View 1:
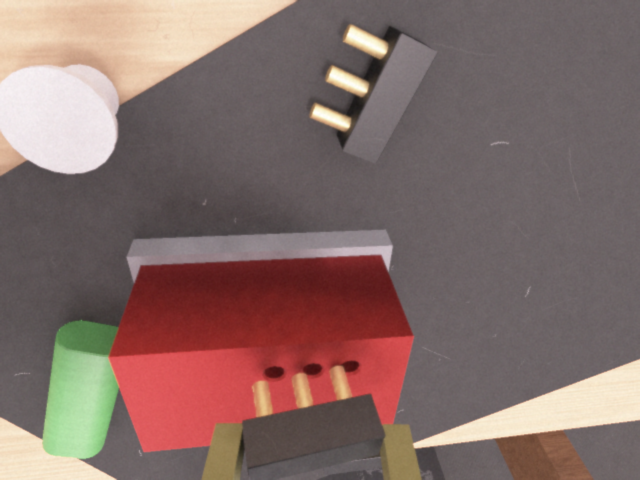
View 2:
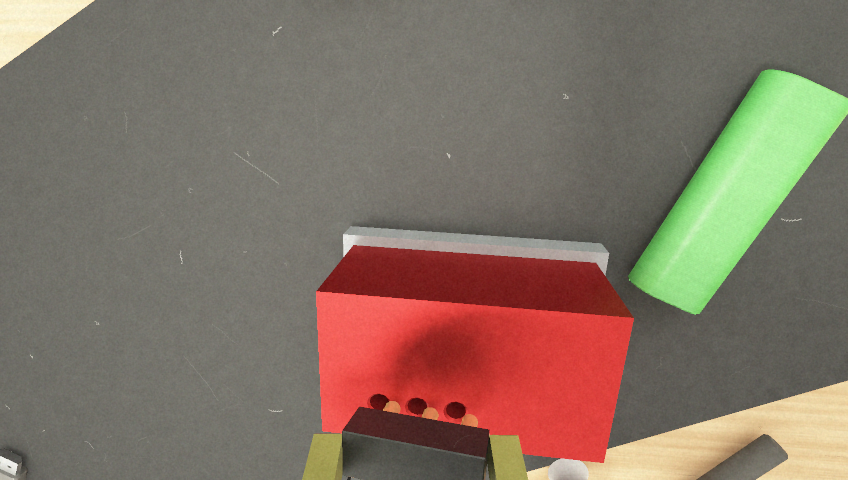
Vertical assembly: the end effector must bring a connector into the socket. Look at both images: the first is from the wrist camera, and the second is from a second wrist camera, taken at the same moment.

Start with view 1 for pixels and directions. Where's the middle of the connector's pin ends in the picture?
[299, 377]
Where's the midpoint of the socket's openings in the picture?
[312, 371]
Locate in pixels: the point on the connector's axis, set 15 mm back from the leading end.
[309, 424]
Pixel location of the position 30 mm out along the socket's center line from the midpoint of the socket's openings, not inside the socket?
[325, 466]
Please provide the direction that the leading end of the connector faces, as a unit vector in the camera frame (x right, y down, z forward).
[-0.24, -0.68, 0.70]
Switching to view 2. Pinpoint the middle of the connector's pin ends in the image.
[430, 414]
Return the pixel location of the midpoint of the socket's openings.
[417, 408]
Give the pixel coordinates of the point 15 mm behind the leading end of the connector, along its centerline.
[419, 443]
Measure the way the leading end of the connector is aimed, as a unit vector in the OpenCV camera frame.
[0.23, -0.16, 0.96]
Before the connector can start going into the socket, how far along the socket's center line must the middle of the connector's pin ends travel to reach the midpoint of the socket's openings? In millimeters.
2 mm
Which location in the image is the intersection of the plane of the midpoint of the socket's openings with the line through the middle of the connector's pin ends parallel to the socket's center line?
[431, 410]
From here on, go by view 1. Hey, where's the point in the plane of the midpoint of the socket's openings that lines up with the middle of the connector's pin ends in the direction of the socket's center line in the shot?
[298, 371]
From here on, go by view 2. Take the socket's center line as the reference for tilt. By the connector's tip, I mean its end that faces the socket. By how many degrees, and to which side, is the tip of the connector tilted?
8° to the right
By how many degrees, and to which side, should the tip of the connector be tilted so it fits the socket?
8° to the left
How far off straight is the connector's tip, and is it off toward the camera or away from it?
8°, away from the camera
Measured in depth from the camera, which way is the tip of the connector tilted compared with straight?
Away from the camera
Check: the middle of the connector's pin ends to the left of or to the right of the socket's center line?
right
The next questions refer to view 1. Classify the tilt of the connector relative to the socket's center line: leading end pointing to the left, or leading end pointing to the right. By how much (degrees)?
6 deg left
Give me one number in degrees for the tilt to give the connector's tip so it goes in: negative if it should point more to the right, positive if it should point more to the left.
-6°
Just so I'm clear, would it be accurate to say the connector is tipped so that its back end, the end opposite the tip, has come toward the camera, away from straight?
No
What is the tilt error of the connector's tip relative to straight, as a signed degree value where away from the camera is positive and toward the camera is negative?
-9°
